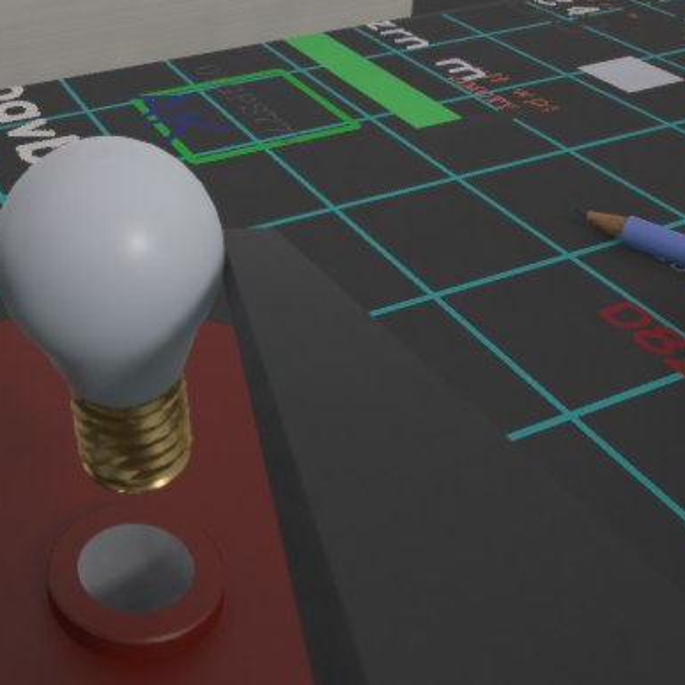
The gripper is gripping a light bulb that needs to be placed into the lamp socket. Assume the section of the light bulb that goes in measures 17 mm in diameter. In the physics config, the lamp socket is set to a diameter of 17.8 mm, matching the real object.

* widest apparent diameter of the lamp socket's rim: 116 px
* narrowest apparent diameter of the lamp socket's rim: 89 px

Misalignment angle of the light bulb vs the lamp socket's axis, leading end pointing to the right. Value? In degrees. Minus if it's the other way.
+6
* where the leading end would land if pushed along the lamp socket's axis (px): (135, 561)
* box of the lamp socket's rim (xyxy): [77, 523, 193, 613]
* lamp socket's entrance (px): (135, 566)

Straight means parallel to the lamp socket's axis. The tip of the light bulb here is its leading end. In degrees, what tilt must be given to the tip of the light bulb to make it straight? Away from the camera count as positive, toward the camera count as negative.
-9°

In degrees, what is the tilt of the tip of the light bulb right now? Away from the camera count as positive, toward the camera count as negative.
+9°
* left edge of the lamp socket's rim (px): (78, 564)
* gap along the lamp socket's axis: 19.8 mm
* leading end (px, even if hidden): (136, 451)
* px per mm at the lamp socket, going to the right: 6.5
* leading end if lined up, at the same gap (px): (136, 455)
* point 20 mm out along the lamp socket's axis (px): (136, 454)
